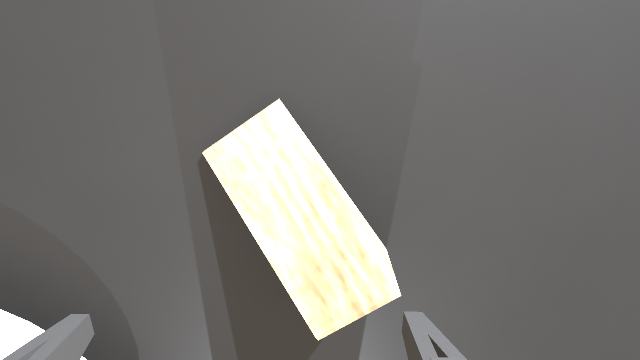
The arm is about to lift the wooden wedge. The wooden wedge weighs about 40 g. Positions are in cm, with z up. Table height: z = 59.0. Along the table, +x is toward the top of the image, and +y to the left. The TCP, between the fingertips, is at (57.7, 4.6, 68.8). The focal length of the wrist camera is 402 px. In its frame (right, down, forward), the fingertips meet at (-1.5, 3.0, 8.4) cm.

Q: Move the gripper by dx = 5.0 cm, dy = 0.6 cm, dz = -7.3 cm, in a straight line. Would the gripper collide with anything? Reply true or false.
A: false

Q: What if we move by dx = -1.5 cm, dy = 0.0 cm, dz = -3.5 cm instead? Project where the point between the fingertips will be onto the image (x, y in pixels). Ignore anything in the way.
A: (268, 281)

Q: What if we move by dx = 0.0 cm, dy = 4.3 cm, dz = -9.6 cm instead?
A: (181, 167)

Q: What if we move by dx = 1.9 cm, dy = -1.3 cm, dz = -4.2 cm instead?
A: (311, 168)

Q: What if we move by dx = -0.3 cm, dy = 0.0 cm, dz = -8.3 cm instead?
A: (279, 185)

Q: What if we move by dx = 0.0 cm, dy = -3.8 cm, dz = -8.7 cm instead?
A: (372, 173)

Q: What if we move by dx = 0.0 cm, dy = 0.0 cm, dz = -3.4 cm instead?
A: (266, 239)

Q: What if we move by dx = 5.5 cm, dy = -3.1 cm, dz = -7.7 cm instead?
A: (363, 33)
